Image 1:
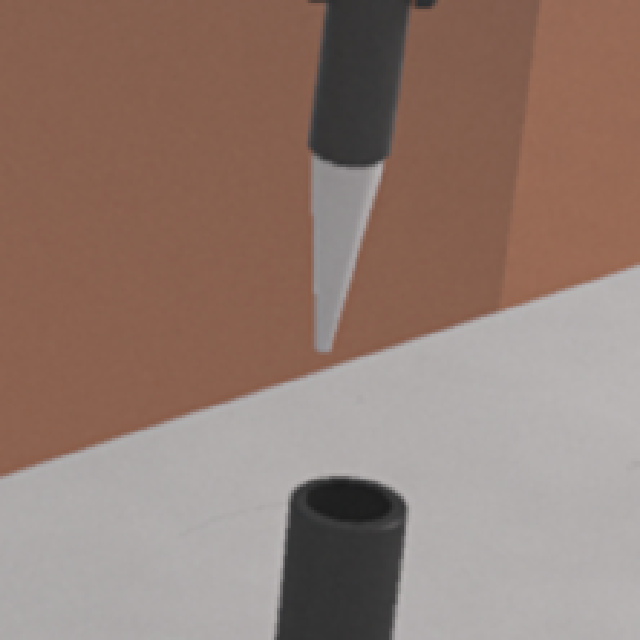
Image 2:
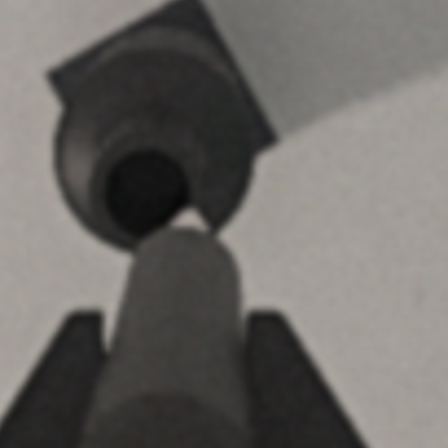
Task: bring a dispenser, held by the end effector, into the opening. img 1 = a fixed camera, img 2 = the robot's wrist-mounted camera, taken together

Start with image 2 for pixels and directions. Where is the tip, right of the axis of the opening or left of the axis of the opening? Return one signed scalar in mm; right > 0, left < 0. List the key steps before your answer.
Tip at [190, 218], opening at [147, 193]
Gap along the axis ≈ 24.7 mm
Pushed straight in, it lands at [190, 181]
Its miss has a component of 43.1 px right
Scale that way ≈ 7.08 px/mm
Offset = 43.1 / 7.08 = 6.1 mm
Answer: 6.1

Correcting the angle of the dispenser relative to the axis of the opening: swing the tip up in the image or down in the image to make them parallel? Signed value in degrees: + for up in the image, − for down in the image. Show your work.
Tip at [190, 218]
50 mm back along its center line: [178, 350]
If it were straight, that would be at [190, 349]
The difference has a component of 0.3 px down in the image
At about 12.83 px/mm, that's 0.3 / 12.83 = 0.0 mm
Its back end leans asin(0.0 / 50) = 0° that way
Answer: 0

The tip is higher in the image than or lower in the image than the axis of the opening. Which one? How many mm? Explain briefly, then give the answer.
Tip at [190, 218], opening at [147, 193]
Gap along the axis ≈ 24.7 mm
Pushed straight in, it lands at [190, 181]
Its miss has a component of 12.3 px up in the image
Scale that way ≈ 7.33 px/mm
Offset = 12.3 / 7.33 = 1.7 mm
Answer: Higher, 1.7 mm
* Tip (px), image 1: [322, 348]
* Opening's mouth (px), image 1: [349, 502]
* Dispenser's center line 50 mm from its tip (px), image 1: [367, 13]
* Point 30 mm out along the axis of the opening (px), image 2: [138, 243]
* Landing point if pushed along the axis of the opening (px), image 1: [306, 504]
